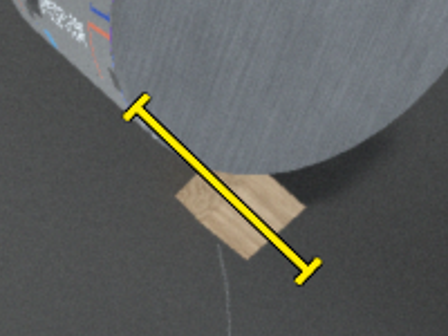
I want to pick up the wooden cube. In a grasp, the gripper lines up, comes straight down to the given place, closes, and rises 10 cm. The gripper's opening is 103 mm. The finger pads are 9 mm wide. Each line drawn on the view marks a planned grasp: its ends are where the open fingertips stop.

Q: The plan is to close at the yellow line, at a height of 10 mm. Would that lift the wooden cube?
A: Yes.
